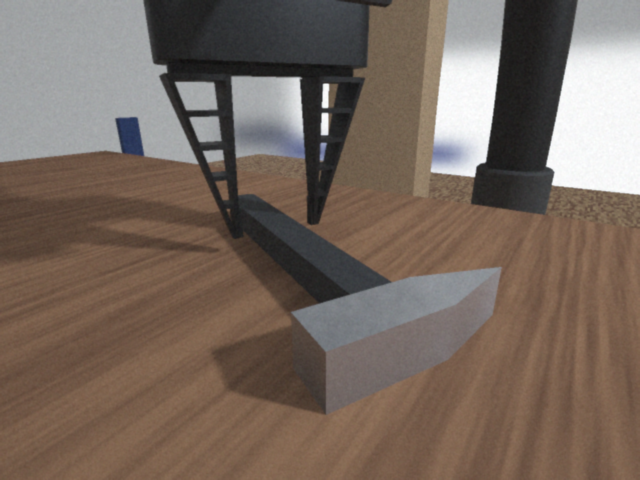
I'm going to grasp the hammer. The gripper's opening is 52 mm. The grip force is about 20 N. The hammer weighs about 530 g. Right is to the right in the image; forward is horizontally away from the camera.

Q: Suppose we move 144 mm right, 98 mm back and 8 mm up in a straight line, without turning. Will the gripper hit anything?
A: Yes
